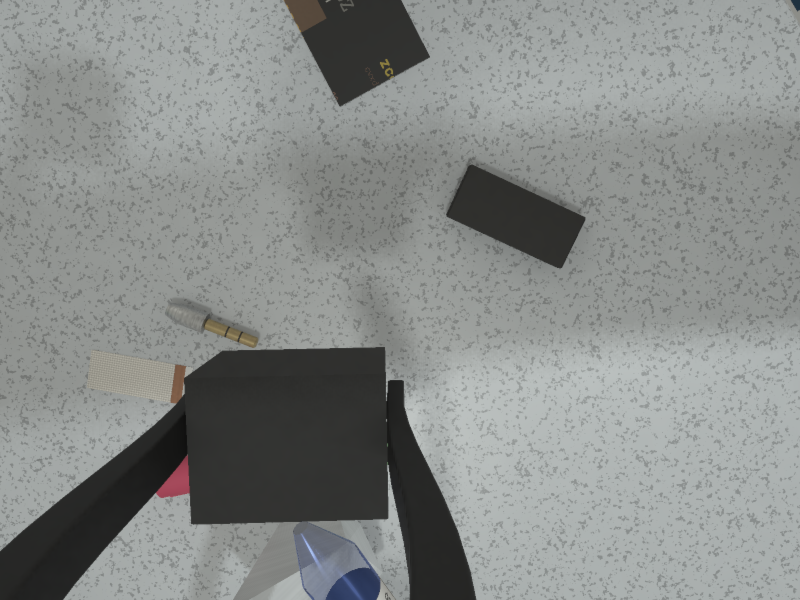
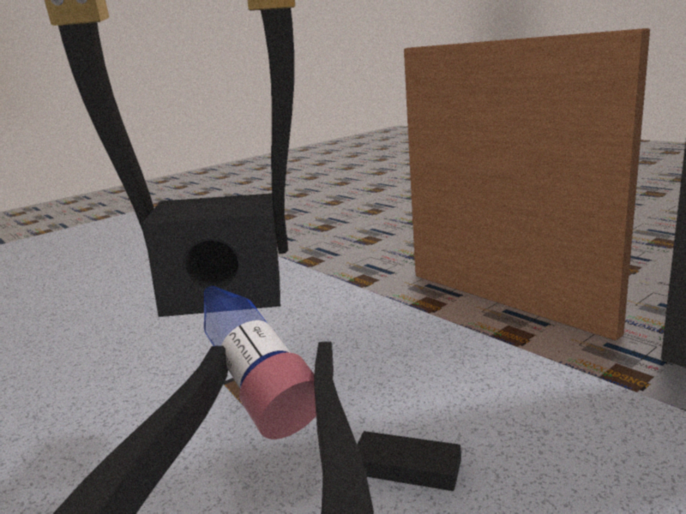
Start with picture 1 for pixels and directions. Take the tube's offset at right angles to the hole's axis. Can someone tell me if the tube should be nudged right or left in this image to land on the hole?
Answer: It should be nudged left.

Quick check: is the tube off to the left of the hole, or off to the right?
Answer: It's off to the right.

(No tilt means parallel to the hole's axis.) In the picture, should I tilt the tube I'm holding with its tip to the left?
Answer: No

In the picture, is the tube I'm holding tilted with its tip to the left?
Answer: Yes

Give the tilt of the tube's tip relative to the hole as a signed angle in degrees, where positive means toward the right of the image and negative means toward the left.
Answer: -29°

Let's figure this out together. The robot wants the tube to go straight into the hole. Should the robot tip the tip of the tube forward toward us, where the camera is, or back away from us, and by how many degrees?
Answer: Back away from us, 17 degrees.

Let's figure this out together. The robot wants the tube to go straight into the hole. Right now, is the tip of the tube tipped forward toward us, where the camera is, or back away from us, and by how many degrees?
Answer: Forward toward us, 17 degrees.

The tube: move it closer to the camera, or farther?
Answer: Closer

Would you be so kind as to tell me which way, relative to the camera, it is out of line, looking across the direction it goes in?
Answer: Away from the camera
